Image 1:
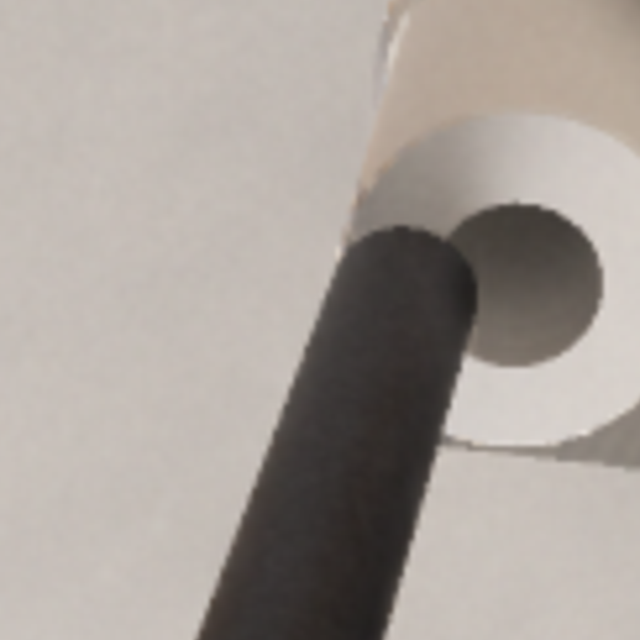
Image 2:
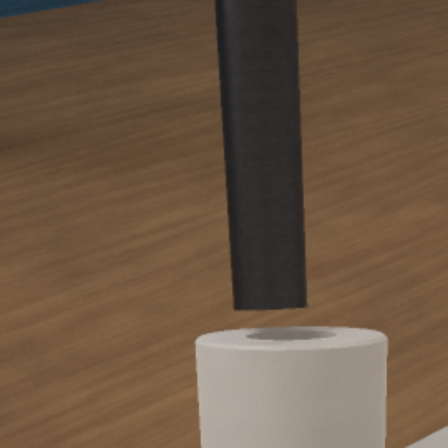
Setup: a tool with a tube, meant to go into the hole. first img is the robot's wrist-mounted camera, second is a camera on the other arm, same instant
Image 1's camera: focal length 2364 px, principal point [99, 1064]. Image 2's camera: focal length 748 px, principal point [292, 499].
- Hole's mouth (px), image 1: [514, 287]
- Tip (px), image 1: [403, 297]
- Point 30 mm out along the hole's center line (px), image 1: [471, 532]
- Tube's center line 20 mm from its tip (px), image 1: [351, 456]
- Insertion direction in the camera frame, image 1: [0.20, -0.69, 0.69]
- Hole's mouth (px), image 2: [291, 335]
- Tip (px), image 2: [270, 308]
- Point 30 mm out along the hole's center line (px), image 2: [286, 59]
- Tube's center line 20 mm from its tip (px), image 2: [262, 140]
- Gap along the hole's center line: 3 mm
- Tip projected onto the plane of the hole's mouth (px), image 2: [271, 330]
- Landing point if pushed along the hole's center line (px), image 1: [408, 278]

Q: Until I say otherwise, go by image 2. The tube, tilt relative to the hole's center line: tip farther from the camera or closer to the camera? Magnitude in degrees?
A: 2 deg closer

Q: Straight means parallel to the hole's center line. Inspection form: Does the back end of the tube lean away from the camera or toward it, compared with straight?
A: The back end leans 2° away from the camera.

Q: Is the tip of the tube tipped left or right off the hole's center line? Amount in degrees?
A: 1 deg right

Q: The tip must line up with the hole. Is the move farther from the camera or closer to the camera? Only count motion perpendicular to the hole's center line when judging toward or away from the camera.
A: Closer

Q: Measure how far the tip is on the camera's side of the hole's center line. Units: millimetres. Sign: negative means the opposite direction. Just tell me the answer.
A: -6

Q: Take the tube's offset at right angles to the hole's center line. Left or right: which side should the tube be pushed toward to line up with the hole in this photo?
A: right

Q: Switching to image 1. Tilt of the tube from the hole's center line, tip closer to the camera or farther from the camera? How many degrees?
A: 1 deg closer
